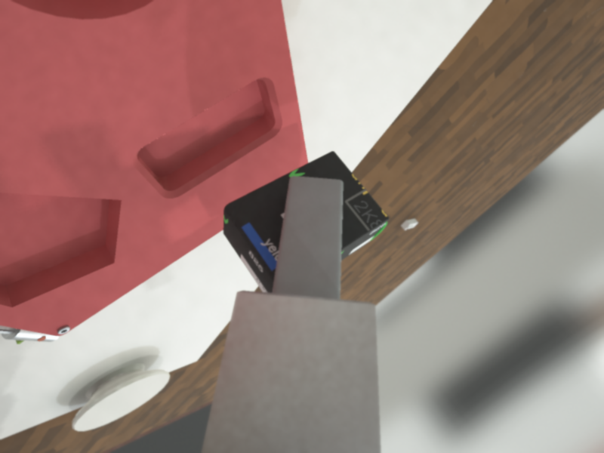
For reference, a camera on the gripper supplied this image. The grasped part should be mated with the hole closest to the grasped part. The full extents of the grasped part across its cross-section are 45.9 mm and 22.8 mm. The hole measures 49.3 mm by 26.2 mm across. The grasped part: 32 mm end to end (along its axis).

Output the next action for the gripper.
Tilt the grasped part's tail end 9° toward the viewer, pivoting on its leading end. Twist it 15° anticlockwise, as seen from its tail end. Move the grasped part 6.8 mm to the left and 13.0 mm toward the viewer. Then guide it straight in.
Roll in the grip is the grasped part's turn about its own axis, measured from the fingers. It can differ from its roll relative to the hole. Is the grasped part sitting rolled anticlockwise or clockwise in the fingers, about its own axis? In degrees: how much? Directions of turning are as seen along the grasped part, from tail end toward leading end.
0°
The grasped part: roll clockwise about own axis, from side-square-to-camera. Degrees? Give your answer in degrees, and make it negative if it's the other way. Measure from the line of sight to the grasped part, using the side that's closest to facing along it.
25
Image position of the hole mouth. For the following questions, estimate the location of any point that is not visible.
x=215, y=142
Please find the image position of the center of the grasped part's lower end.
x=278, y=192
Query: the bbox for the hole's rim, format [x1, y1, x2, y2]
[134, 78, 279, 197]
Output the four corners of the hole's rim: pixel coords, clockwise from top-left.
x=134, y=157, x=266, y=78, x=279, y=129, x=171, y=197
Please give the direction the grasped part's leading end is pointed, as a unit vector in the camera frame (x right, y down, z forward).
[-0.58, -0.78, 0.24]
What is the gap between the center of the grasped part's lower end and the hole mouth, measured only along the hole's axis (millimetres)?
24.0
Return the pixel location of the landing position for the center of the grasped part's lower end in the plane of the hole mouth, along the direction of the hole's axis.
x=244, y=149
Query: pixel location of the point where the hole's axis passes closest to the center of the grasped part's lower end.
x=250, y=188
